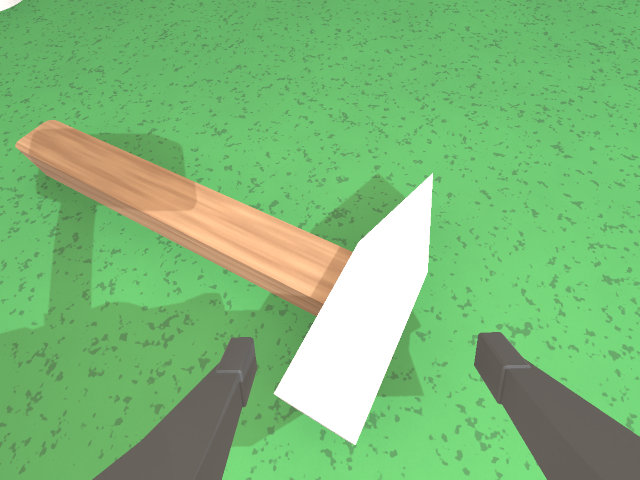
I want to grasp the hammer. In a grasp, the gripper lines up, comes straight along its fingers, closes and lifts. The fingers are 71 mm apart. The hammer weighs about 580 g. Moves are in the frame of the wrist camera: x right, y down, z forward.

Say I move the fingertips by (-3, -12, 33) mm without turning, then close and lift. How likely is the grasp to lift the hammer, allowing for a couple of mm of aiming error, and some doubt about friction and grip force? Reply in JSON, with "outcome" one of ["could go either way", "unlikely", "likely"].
{"outcome": "could go either way"}

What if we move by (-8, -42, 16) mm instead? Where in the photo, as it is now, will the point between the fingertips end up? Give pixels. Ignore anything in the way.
(336, 223)

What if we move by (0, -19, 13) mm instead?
(359, 286)
